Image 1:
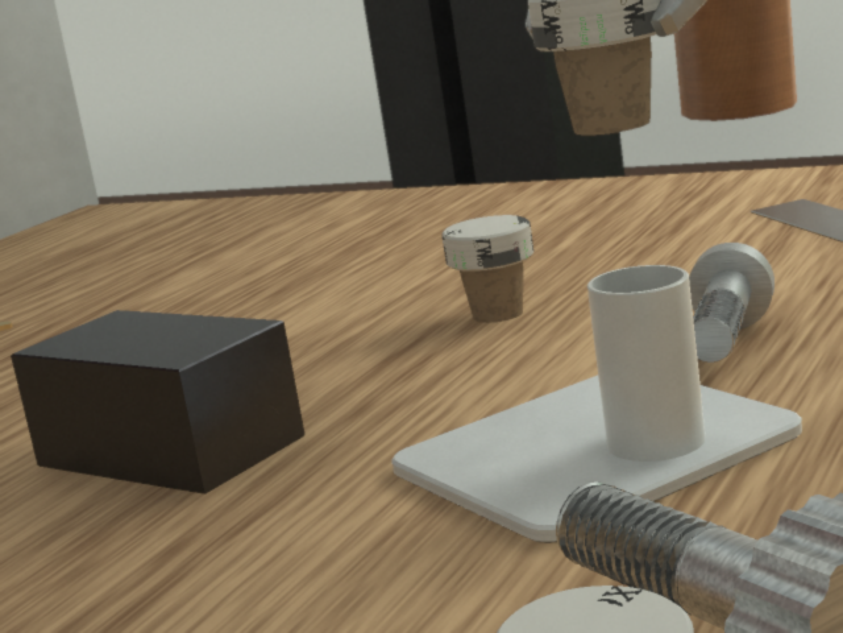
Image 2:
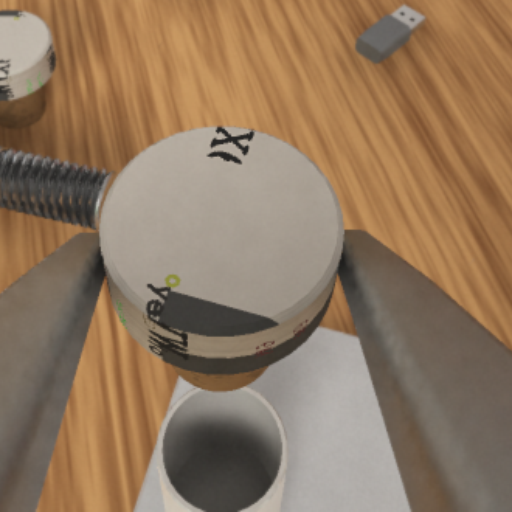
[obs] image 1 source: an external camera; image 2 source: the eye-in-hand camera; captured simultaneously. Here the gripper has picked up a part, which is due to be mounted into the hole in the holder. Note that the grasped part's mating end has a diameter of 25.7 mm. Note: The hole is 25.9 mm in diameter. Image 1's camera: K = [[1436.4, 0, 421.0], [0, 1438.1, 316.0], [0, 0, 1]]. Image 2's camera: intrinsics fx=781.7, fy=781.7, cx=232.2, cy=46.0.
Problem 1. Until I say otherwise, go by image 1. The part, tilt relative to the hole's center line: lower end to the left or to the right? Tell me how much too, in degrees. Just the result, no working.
1 degree right
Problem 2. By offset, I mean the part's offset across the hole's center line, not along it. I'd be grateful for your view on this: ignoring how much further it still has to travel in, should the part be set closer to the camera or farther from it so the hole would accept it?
farther
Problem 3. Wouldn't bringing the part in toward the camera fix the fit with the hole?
No
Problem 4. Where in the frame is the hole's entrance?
(637, 279)
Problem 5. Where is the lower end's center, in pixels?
(612, 126)
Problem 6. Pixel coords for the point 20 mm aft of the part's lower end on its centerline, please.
(602, 53)
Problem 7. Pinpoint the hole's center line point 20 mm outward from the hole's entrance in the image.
(629, 210)
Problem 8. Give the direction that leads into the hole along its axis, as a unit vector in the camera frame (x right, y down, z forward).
[0.15, 0.95, 0.28]
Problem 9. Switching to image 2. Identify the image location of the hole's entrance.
(222, 446)
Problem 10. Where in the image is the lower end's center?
(220, 333)
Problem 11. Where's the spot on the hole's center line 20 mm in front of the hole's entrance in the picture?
(222, 410)
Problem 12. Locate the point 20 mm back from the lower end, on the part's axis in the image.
(221, 277)
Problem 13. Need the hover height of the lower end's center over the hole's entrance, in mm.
44
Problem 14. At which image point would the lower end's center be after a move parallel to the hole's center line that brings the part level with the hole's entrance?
(221, 427)
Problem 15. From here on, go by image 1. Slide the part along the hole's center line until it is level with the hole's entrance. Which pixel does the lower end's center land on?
(630, 283)
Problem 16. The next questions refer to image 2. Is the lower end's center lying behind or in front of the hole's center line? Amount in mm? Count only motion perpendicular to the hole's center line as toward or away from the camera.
4 mm behind
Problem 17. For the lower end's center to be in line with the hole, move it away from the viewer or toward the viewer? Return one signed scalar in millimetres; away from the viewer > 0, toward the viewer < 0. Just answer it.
-4
